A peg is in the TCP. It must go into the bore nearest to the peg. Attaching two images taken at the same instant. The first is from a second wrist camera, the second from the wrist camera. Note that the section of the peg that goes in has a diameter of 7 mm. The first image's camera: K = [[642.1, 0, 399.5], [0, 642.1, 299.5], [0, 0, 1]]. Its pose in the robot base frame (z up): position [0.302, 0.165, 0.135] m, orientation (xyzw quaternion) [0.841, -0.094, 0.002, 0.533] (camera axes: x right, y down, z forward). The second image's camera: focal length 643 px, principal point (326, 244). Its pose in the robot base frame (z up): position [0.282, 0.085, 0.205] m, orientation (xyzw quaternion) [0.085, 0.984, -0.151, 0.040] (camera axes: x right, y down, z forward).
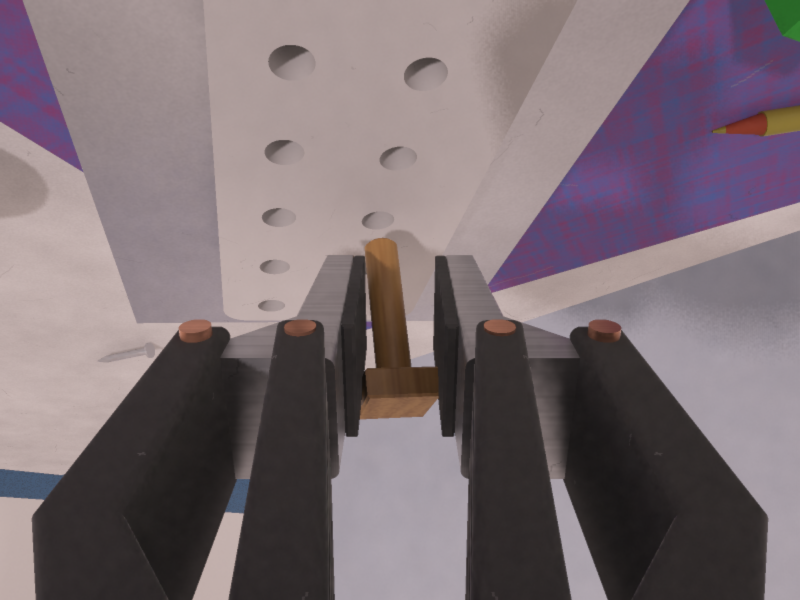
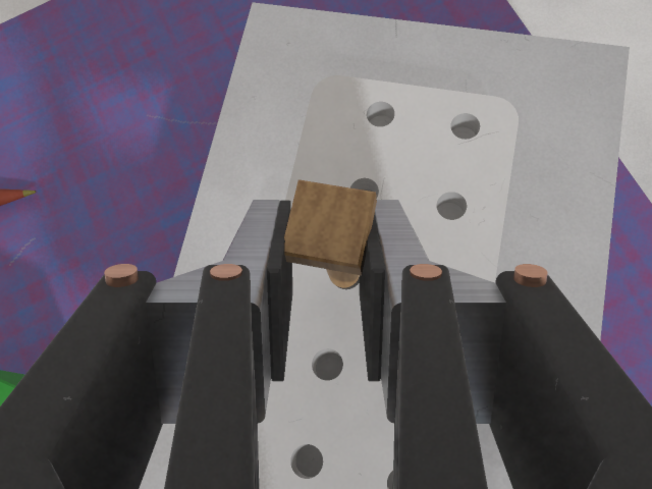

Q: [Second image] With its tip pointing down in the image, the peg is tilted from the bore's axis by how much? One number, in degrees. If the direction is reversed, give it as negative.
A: 0
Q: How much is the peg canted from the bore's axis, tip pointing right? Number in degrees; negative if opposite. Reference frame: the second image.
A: 0
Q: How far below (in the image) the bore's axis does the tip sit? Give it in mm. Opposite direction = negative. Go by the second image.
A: 1.5
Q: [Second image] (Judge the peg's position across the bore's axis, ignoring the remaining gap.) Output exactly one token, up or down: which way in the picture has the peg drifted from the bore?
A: down
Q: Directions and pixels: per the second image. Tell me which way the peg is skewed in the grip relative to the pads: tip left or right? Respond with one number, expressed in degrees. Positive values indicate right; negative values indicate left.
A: 6
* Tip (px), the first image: (380, 244)
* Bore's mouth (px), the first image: (377, 220)
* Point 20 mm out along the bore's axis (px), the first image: (386, 302)
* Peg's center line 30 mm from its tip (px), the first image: (394, 377)
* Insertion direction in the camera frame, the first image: [-0.10, -0.90, 0.43]
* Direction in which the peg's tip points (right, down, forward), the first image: [-0.10, -0.89, 0.44]
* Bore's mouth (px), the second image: (346, 274)
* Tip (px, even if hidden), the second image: (344, 273)
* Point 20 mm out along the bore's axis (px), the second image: (339, 251)
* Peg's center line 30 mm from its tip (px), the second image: (331, 232)
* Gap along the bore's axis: 7.0 mm
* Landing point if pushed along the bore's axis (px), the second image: (346, 280)
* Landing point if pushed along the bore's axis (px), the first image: (377, 217)
